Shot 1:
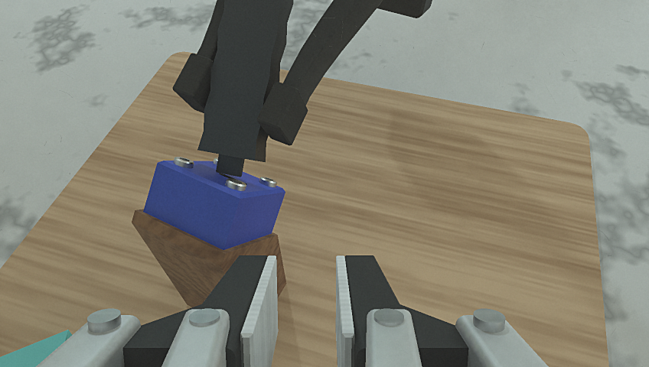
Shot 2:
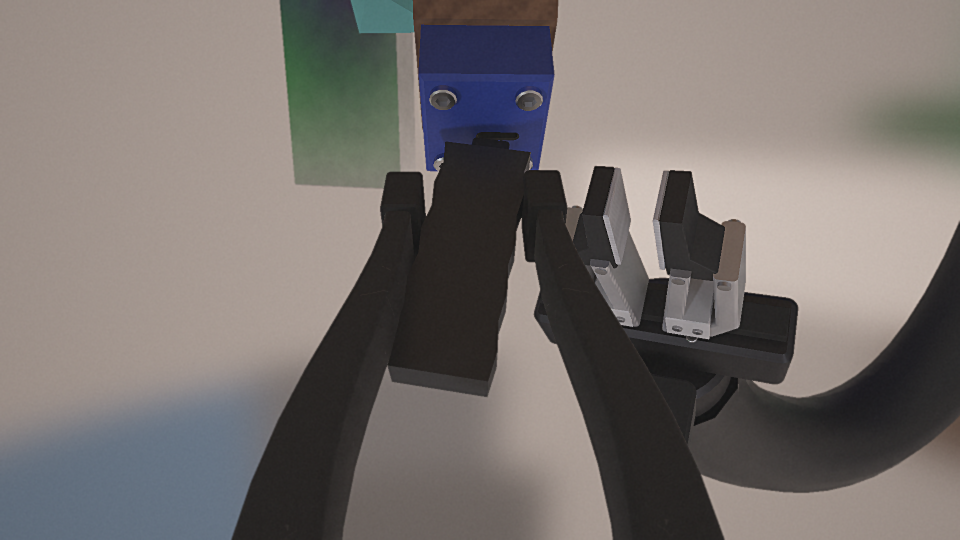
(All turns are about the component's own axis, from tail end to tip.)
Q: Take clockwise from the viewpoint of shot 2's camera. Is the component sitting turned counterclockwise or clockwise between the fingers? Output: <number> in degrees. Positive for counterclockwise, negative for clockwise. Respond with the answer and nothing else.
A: 0
